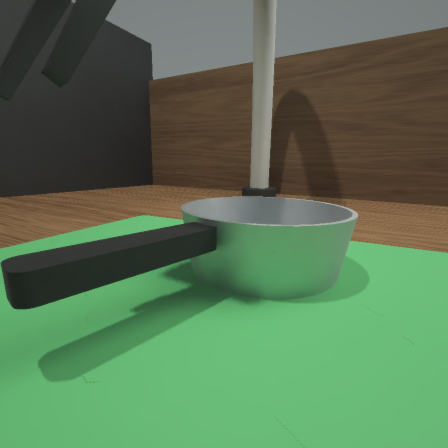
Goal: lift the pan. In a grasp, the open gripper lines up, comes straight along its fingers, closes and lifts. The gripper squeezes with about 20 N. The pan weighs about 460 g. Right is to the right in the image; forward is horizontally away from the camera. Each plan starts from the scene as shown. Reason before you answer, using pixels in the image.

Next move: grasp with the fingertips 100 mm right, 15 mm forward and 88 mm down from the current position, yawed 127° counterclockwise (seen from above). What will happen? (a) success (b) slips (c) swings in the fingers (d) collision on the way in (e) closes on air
Open fingertips: (217, 236) and (222, 264)
Their height above the table: 30 mm
Way in: clear.
The fingers overlap it by 23 mm from their tips.
Width at the pads: 29 mm
Once gripped, the pads press on it about 30° from head-on.
Weight: about 460 g
Center of mass: (258, 245)
That's more twist than the pads can resist.
Answer: c

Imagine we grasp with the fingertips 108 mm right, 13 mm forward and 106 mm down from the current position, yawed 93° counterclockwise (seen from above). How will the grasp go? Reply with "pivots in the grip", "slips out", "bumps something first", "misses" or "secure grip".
Open fingertips: (207, 293) and (249, 262)
Their height above the table: 12 mm
Way in: a finger hits the pan at (172, 230).
Answer: bumps something first

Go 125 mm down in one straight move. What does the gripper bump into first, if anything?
Path of the gripper's tip: (23, 88) to (54, 310)
Height above the table: 118 mm to -7 mm
After 116 mm, a finger hits the table at (84, 312).
Answer: The table
